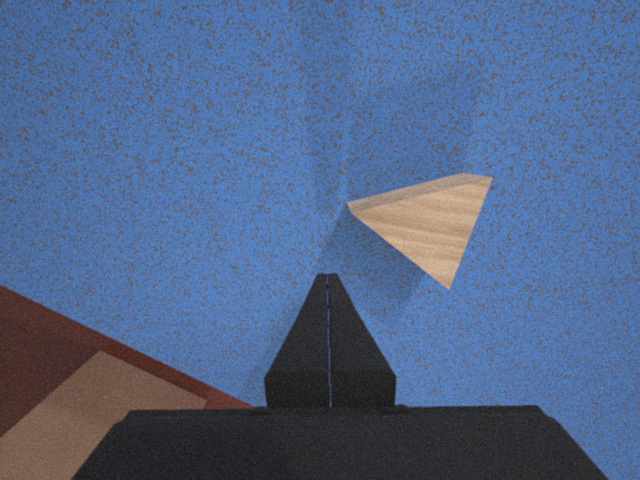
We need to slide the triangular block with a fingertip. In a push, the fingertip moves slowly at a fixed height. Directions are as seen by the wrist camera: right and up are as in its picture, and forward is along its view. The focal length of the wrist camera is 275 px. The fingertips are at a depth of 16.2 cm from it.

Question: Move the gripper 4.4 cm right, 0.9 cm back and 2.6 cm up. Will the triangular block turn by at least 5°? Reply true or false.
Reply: false

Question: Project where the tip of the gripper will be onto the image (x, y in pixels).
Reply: (407, 234)

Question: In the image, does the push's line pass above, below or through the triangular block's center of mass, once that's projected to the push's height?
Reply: Through it

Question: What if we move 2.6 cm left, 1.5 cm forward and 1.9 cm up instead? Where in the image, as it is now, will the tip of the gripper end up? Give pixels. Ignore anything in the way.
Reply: (285, 245)
